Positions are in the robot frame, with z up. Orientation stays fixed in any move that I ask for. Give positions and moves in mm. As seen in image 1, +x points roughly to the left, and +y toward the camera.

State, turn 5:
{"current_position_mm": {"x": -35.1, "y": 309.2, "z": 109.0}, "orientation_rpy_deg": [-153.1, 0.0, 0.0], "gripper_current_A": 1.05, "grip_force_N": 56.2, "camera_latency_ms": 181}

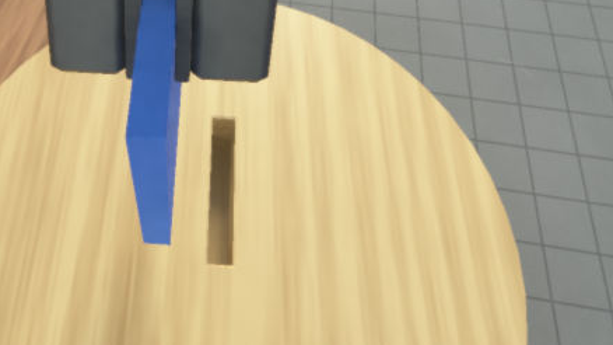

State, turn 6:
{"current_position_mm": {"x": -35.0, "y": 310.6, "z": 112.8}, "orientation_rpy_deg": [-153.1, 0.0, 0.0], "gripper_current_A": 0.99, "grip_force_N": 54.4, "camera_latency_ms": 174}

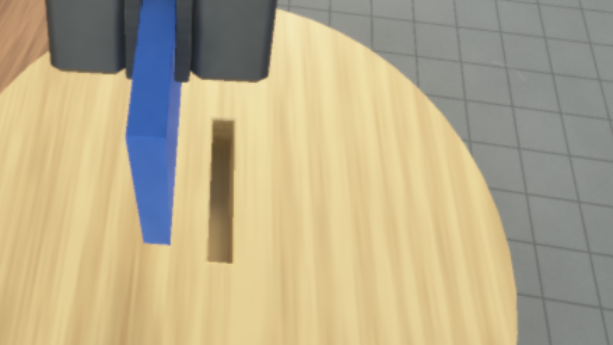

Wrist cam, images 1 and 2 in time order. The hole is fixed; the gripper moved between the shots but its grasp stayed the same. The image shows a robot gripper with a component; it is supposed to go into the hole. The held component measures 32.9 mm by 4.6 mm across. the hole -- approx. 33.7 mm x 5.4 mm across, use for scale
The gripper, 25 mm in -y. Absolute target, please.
{"x": -35.0, "y": 285.6, "z": 112.8}
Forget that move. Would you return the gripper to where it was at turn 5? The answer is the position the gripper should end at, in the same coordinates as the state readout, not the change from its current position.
{"x": -35.1, "y": 309.2, "z": 109.0}
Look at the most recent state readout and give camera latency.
174 ms
